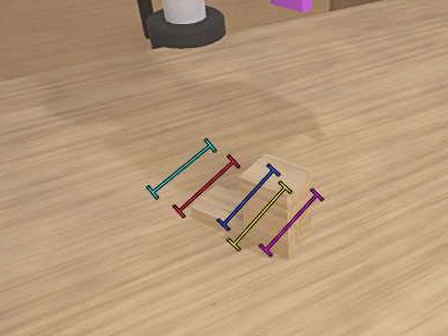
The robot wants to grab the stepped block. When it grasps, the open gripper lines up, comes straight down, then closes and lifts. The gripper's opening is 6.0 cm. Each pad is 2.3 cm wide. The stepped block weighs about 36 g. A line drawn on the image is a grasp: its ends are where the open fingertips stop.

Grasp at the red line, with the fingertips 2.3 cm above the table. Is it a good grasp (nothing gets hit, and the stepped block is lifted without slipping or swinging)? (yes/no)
no
